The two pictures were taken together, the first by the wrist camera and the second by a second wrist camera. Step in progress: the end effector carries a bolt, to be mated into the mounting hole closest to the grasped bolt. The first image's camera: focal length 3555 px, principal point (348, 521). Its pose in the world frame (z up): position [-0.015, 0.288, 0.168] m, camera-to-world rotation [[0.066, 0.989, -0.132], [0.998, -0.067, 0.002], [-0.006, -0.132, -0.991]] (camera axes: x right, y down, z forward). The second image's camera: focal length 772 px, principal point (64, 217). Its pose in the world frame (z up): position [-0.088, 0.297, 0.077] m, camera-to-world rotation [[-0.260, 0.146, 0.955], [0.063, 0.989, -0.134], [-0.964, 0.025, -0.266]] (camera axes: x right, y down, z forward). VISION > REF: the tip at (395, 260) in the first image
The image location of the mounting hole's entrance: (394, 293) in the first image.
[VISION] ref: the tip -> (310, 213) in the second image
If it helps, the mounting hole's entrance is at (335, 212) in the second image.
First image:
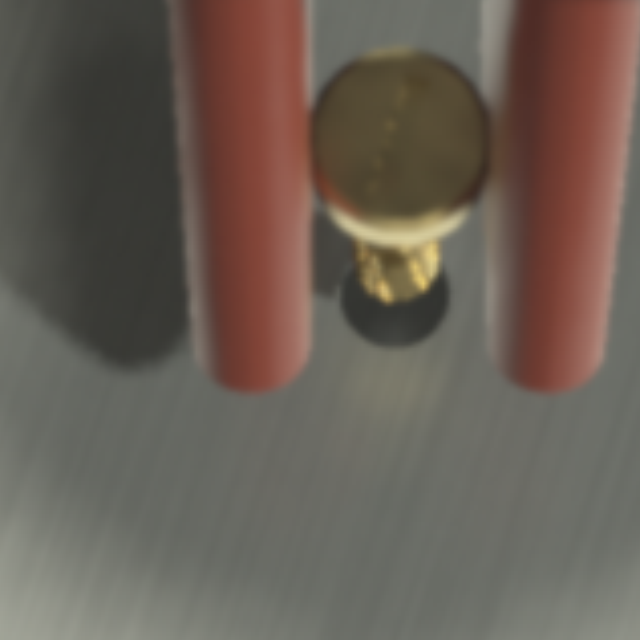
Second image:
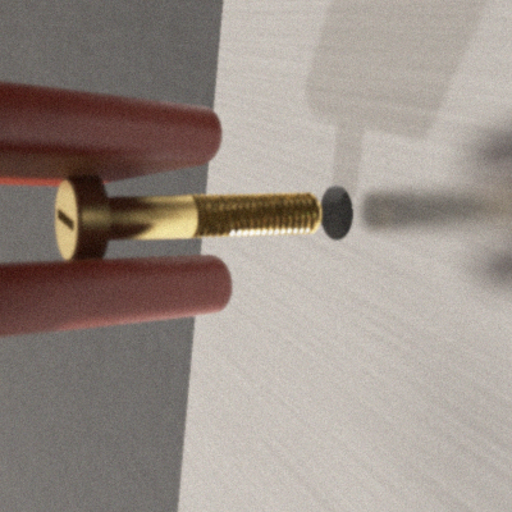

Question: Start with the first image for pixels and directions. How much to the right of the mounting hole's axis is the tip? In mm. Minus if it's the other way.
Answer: 0.0
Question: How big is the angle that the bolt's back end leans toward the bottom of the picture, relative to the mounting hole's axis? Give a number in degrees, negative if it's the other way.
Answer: 0
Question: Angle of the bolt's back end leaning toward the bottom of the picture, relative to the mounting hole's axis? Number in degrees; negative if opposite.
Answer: 0
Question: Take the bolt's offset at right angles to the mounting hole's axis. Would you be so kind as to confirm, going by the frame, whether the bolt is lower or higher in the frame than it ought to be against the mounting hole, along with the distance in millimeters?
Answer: Higher, 0.7 mm
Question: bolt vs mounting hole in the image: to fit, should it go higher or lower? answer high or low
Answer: low
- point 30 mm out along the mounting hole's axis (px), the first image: (401, 77)
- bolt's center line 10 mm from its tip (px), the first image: (397, 196)
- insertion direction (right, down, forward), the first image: [0.01, 0.13, 0.99]
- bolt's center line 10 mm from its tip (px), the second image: (179, 216)
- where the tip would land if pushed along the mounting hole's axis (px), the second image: (341, 212)
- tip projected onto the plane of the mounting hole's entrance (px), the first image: (395, 274)
